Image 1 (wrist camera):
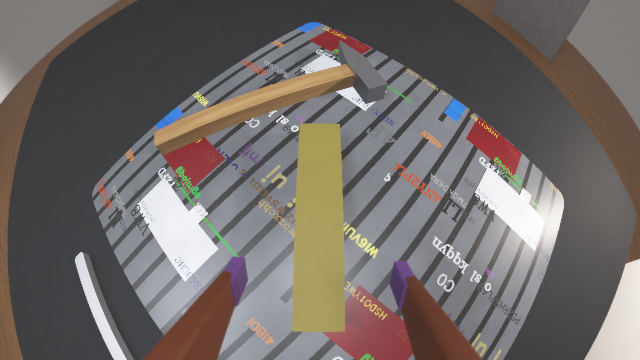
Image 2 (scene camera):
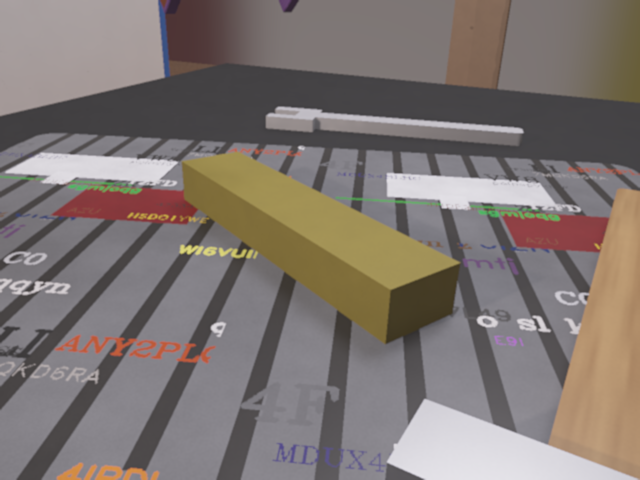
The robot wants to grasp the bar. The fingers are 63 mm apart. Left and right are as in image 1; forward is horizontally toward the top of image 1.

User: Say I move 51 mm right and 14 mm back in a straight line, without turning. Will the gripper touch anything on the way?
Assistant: No
